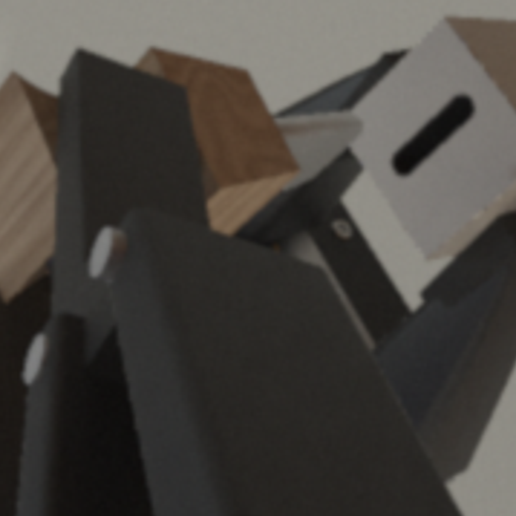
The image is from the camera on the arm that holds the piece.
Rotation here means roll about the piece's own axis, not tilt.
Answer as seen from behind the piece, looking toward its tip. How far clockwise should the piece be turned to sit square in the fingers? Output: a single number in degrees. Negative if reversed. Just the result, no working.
-13
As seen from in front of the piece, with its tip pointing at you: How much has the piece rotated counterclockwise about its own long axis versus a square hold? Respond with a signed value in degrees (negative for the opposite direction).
13
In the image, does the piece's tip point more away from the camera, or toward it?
away
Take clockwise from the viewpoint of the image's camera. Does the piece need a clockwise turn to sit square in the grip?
no
